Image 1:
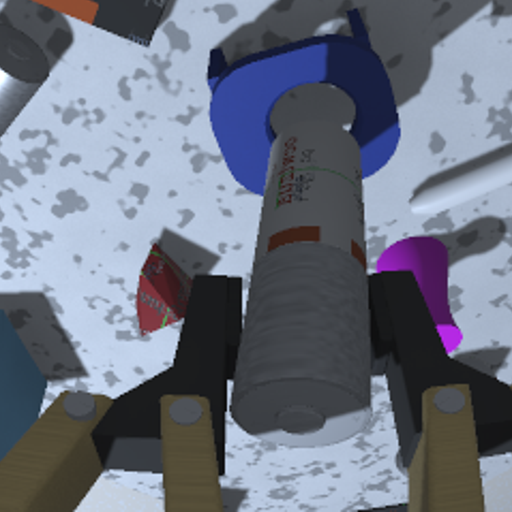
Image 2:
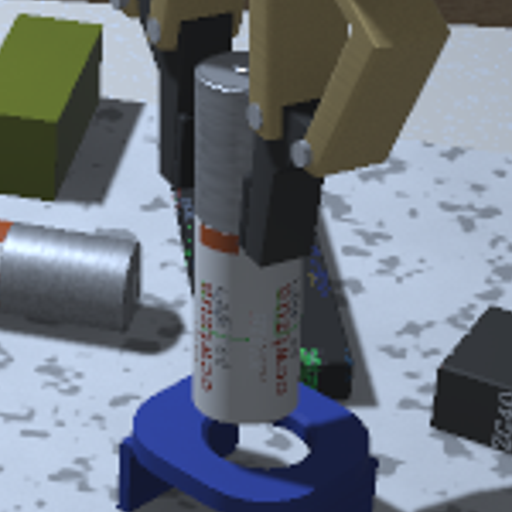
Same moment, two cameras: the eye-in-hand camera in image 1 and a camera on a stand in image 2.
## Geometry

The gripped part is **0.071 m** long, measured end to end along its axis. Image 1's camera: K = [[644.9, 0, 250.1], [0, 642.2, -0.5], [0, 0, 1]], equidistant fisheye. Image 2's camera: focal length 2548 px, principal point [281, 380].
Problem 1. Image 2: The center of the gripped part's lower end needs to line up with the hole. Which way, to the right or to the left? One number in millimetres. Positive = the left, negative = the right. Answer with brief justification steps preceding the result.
Tip at [245, 400], hole at [259, 433]
Gap along the axis ≈ 9.0 mm
Pushed straight in, it lands at [242, 437]
Its miss has a component of 16.4 px to the left
Scale that way ≈ 4.98 px/mm
Offset = 16.4 / 4.98 = 3.3 mm
So: -3.3

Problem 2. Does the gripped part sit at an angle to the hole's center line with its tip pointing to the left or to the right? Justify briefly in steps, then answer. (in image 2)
Tip at [245, 400]
50 mm back along its center line: [250, 168]
If it were straight, that would be at [265, 180]
The difference has a component of 16.4 px to the left
At about 5.31 px/mm, that's 16.4 / 5.31 = 3.1 mm
Its tail end leans asin(3.1 / 50) = 4° that way, so its tip points to the right
So: Right

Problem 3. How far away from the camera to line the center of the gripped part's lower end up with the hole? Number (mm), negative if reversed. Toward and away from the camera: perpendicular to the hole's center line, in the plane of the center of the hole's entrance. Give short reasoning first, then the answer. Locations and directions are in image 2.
Image 2: tip at [245, 400], hole at [259, 433]
Image 1: tip at [315, 157], hole at [314, 123]
Let g be the gap along the axis, d the offset away from image 2's camera, and s the offset to the right in image 2
s ≈ -3.3 mm
In image 2 it looks 6.4 mm out along the axis: 0.82 g + 0.57 d = 6.4
In image 1 it looks 7.8 mm out along the axis: 0.53 g - 0.59 d - 0.6 s = 7.8
Solving: g = 9.0 mm, d = -1.8 mm
So: 1.8

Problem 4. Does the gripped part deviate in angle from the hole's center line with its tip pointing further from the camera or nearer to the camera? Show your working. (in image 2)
If it were straight, the gripped part would be seen about 56° from end-on
It's seen about 61° from end-on
Its tail end leans 61 - 56 = 5° further from the camera, so its tip points nearer to the camera
So: Nearer
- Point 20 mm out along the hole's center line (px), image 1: [322, 172]
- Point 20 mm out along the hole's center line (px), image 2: [267, 350]
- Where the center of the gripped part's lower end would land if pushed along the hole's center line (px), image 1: [312, 136]
